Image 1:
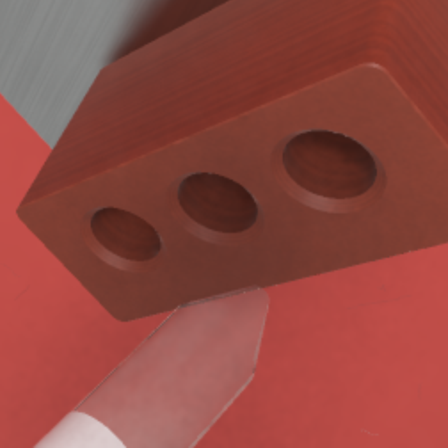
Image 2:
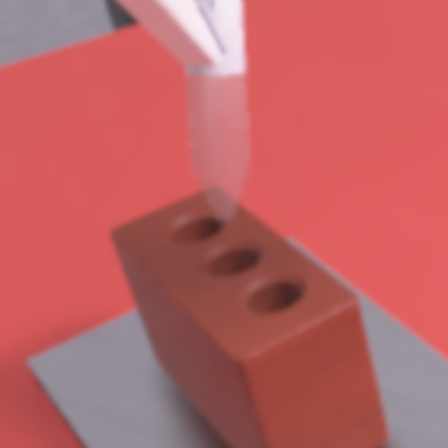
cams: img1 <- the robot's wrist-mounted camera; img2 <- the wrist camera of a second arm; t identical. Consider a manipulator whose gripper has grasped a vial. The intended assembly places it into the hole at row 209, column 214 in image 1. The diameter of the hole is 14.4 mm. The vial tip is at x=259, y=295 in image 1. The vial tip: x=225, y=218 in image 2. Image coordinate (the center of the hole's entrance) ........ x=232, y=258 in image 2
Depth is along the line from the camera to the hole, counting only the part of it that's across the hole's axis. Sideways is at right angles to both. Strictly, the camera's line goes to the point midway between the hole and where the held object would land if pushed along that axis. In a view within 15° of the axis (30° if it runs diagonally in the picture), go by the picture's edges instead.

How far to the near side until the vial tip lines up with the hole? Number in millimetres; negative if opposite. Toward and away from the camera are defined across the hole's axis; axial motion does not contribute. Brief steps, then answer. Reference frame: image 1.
Image 1: tip at x=259, y=295, hole at x=214, y=209
Image 2: tip at x=225, y=218, hole at x=232, y=258
Let g be the gap along the axis, d the offset away from image 1's camera, and s the offset to the right in image 1
s ≈ 10.8 mm
In image 1 it looks 9.2 mm out along the axis: 0.75 g + 0.66 d - 0.03 s = 9.2
In image 2 it looks 1.1 mm across the axis (right is positive): -0.84 d - 0.54 s = 1.1
Solving: g = 20.0 mm, d = -8.3 mm
Answer: -8.3

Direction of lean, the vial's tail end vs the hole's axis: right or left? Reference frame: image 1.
left

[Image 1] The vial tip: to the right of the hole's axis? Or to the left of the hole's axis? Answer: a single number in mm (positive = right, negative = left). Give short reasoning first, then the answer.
Tip at x=259, y=295, hole at x=214, y=209
Gap along the axis ≈ 20.1 mm
Pushed straight in, it lands at x=287, y=202
Its miss has a component of 66.4 px right
Scale that way ≈ 6.12 px/mm
Offset = 66.4 / 6.12 = 10.8 mm
Answer: 10.8
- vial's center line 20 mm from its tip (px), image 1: x=180, y=378
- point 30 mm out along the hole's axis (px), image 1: x=162, y=348
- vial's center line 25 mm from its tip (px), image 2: x=218, y=118
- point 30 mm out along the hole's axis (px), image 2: x=203, y=161
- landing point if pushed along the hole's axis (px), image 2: x=244, y=282

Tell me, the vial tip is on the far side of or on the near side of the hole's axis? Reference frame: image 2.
near side
